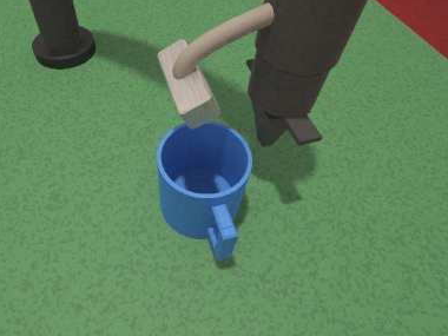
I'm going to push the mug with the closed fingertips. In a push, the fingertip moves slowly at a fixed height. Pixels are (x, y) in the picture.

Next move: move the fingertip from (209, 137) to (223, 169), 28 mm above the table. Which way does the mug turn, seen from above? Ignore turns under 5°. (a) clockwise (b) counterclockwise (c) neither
a
